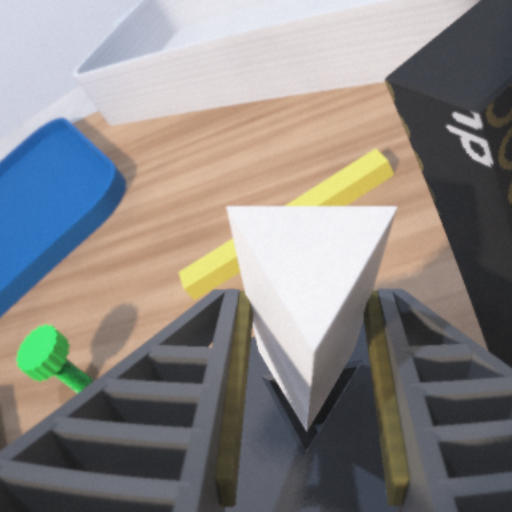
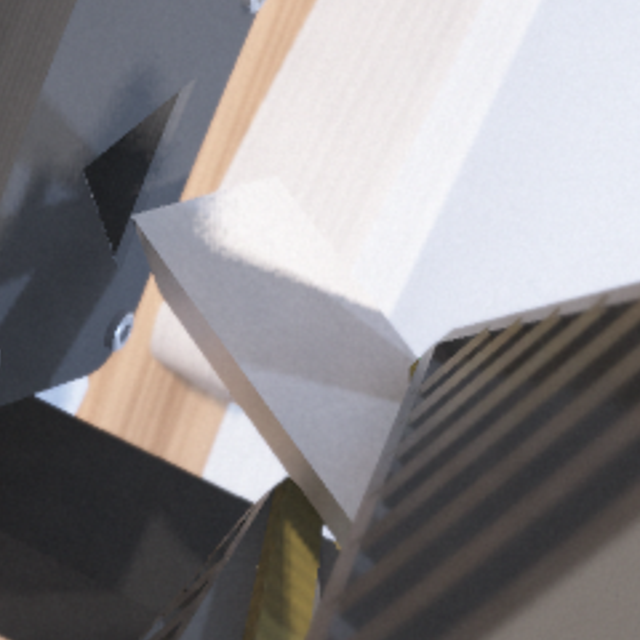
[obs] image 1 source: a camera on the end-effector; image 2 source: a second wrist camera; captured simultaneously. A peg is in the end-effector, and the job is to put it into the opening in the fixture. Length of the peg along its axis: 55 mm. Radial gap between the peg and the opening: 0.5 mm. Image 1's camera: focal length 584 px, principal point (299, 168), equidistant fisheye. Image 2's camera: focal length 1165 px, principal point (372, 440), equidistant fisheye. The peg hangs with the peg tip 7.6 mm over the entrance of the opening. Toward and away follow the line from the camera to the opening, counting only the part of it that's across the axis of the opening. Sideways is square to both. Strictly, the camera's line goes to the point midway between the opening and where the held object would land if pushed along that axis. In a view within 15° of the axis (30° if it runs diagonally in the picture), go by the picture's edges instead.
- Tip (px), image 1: (306, 377)
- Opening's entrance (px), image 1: (308, 396)
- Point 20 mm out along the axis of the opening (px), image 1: (261, 347)
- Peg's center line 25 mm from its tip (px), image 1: (308, 339)
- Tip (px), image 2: (189, 229)
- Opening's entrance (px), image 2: (135, 173)
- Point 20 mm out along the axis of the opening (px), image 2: (313, 250)
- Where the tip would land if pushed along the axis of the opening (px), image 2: (124, 200)
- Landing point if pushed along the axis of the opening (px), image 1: (322, 395)
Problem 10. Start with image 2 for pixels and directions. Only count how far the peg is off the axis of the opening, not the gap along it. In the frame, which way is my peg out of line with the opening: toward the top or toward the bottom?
bottom
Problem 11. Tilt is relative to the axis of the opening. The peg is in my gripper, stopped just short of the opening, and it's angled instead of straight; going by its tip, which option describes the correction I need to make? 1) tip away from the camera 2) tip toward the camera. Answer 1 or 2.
2
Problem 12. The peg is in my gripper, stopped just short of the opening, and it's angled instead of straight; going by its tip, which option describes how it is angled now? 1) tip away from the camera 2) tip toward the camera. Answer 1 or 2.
1
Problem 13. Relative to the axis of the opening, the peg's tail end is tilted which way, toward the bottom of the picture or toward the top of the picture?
Down
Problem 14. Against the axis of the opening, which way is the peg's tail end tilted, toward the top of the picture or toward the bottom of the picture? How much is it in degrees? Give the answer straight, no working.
26° down
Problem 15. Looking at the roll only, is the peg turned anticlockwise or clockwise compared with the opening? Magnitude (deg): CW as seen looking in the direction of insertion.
1° anticlockwise
